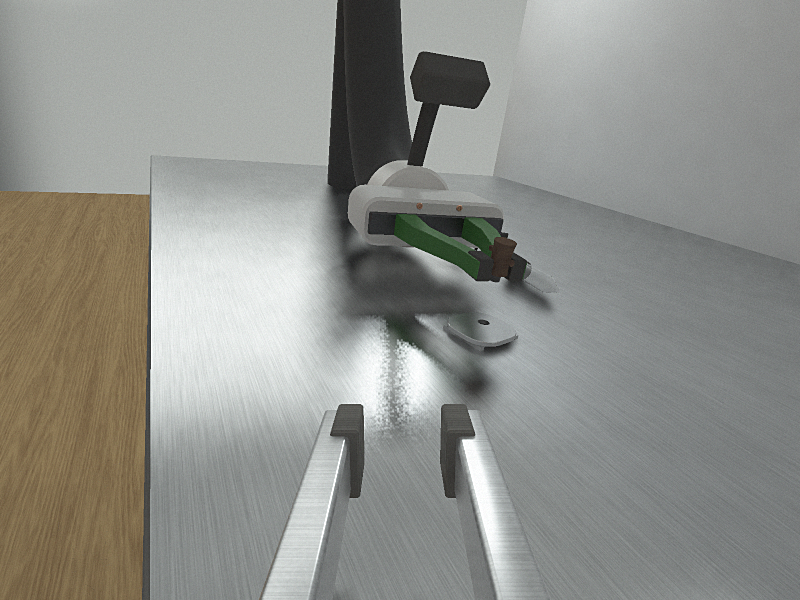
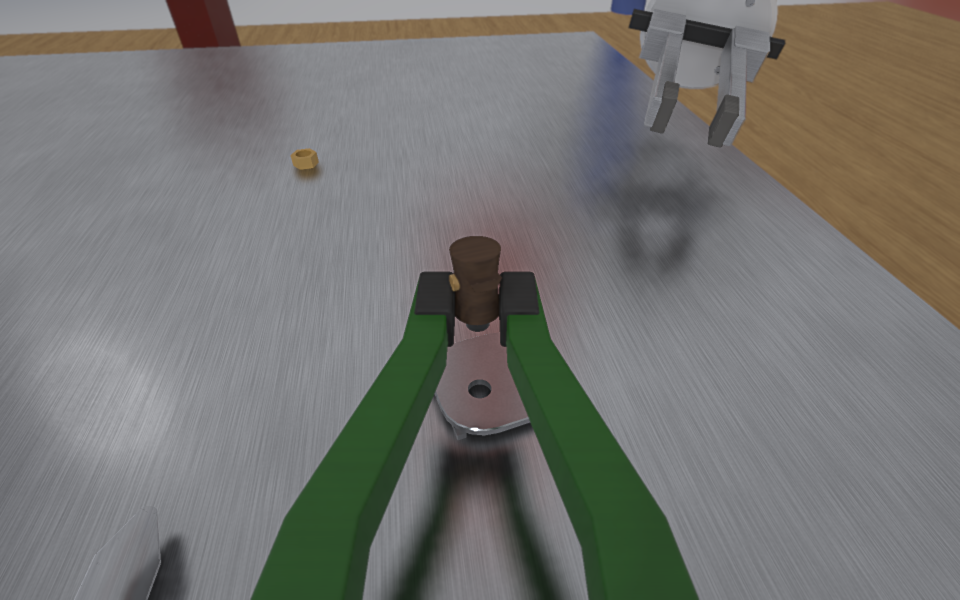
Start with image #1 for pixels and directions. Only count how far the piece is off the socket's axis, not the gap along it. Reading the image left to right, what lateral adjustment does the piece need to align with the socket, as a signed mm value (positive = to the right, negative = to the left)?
-0.7 mm

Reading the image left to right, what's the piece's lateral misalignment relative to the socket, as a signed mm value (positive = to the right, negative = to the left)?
+0.7 mm

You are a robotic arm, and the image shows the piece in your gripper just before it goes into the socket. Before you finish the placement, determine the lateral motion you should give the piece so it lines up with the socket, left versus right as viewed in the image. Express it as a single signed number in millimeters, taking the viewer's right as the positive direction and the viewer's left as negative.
-0.7 mm

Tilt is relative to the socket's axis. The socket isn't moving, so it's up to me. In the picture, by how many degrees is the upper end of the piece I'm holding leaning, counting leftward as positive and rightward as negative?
-4°

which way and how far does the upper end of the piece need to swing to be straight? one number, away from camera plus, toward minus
+4°

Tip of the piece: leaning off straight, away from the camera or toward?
Away
